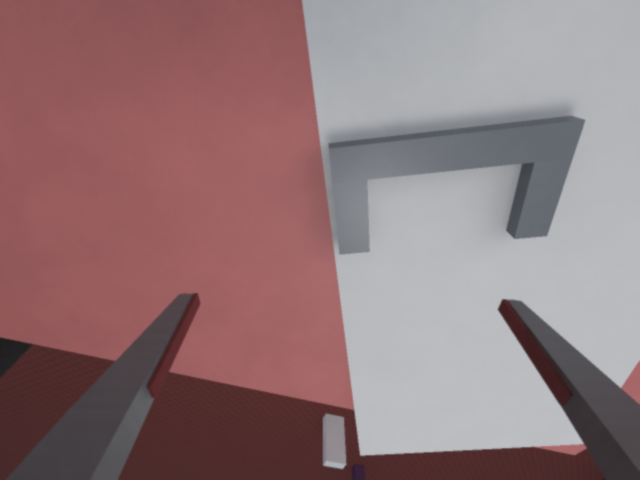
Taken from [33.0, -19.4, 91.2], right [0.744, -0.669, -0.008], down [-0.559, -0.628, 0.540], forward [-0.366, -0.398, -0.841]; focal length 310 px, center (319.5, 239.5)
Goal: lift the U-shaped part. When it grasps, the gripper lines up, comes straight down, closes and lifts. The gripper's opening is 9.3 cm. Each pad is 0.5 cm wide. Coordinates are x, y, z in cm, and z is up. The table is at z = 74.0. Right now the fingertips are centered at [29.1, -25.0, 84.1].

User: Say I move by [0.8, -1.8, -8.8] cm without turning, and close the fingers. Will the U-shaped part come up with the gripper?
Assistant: No

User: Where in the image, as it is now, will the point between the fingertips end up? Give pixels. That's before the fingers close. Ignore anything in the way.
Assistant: [369, 201]
